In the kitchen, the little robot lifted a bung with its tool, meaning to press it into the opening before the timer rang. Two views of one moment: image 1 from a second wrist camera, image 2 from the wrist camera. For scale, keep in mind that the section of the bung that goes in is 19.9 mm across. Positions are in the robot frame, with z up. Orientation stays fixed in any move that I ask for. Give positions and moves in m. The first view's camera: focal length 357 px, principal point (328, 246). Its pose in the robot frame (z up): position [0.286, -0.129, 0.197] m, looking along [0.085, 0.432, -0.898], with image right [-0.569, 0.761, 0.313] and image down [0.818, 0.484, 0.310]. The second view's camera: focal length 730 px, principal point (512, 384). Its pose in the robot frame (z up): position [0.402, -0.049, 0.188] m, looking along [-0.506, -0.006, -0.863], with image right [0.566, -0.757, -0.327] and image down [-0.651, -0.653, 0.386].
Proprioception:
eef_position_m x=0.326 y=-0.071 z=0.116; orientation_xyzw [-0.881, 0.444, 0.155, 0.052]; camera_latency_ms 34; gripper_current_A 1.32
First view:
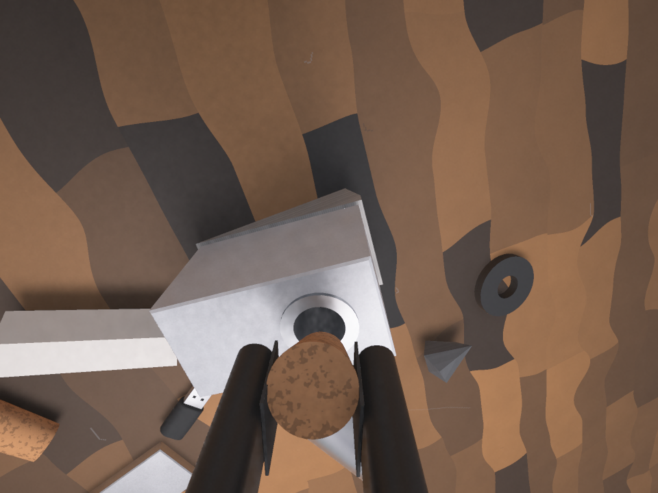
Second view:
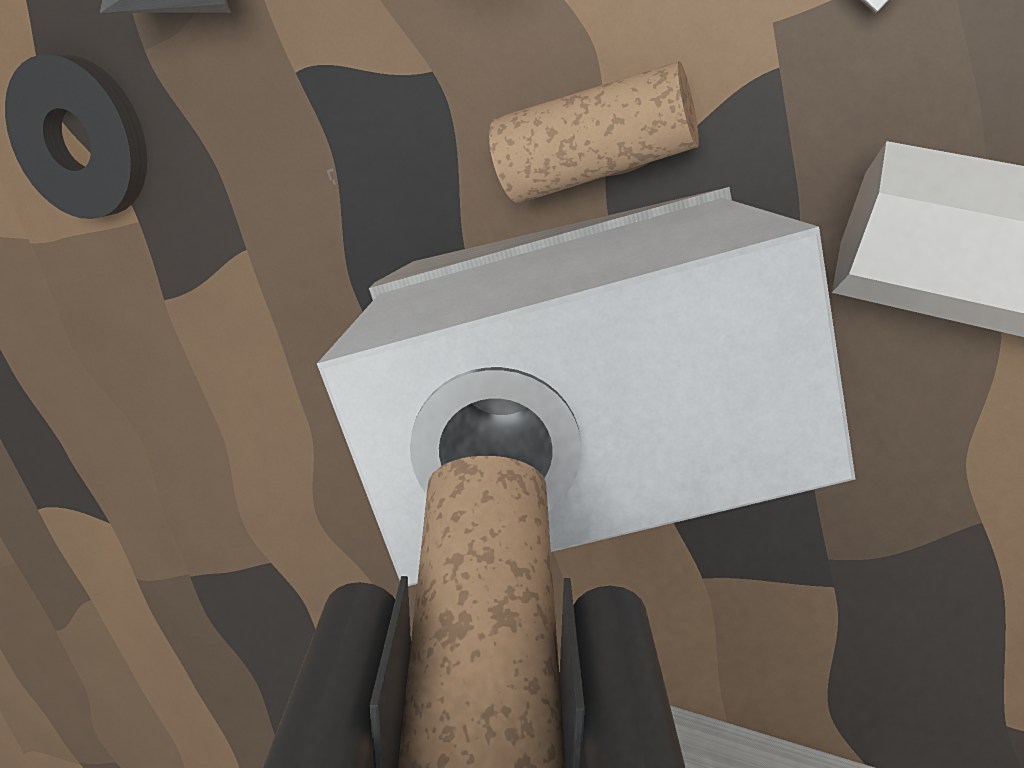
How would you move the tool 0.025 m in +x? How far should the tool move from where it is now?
x=0.025 y=0.000 z=0.000

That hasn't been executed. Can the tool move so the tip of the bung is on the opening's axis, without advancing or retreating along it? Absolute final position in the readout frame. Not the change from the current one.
x=0.326 y=-0.072 z=0.116

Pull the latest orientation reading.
[-0.881, 0.444, 0.155, 0.052]
